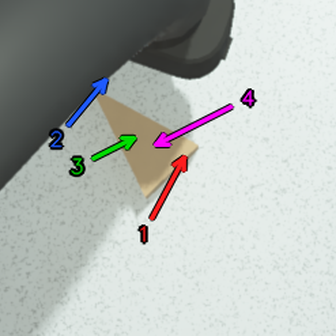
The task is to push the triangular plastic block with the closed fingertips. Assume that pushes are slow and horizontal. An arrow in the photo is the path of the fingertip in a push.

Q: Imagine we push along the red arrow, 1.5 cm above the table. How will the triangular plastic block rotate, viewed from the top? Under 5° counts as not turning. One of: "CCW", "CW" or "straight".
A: CCW
